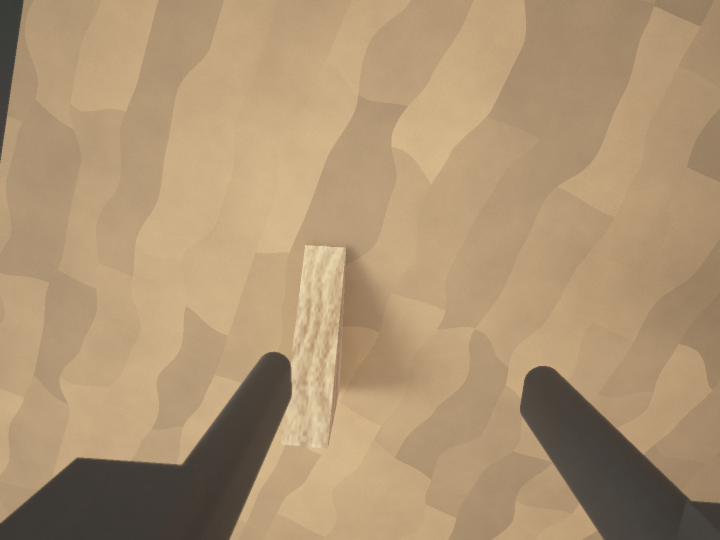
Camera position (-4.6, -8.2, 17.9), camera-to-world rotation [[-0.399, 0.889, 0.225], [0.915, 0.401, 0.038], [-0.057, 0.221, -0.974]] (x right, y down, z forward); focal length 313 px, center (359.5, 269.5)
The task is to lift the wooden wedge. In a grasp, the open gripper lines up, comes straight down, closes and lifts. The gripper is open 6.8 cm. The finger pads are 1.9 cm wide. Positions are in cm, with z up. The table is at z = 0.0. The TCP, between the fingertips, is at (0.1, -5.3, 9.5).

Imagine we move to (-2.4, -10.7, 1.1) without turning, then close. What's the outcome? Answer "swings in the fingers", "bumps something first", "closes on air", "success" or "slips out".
closes on air
